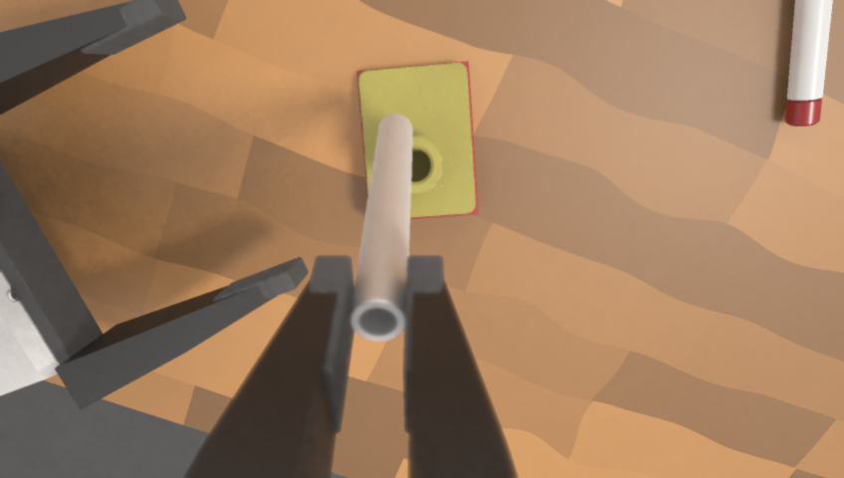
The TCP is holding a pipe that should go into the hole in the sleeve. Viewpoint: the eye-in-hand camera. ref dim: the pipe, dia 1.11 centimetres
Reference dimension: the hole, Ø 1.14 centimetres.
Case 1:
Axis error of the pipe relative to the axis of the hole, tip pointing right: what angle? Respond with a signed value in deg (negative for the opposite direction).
-3
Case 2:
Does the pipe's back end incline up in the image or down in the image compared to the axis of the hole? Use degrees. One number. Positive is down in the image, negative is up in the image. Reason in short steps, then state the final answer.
Tip at (395, 129)
50 mm back along its center line: (388, 212)
If it were straight, that would be at (374, 111)
The difference has a component of 100.8 px down in the image
At about 4.13 px/mm, that's 100.8 / 4.13 = 24.4 mm
Its back end leans asin(24.4 / 50) = 29° that way, so its tip points up in the image
Answer: 29
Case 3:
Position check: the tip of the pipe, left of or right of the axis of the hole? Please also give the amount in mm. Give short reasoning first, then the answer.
Tip at (395, 129), hole at (414, 165)
Gap along the axis ≈ 4.5 mm
Pushed straight in, it lands at (397, 131)
Its miss has a component of 17.0 px left
Scale that way ≈ 2.99 px/mm
Offset = 17.0 / 2.99 = 5.7 mm
Answer: Left, 5.7 mm
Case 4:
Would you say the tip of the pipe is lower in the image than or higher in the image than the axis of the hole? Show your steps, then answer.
Tip at (395, 129), hole at (414, 165)
Gap along the axis ≈ 4.5 mm
Pushed straight in, it lands at (397, 131)
Its miss has a component of 34.2 px up in the image
Scale that way ≈ 3.03 px/mm
Offset = 34.2 / 3.03 = 11.3 mm
Answer: Higher
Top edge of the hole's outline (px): (414, 148)
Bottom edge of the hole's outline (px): (414, 182)
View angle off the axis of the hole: 4°
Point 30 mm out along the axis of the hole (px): (406, 162)
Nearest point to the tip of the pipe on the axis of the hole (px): (413, 164)
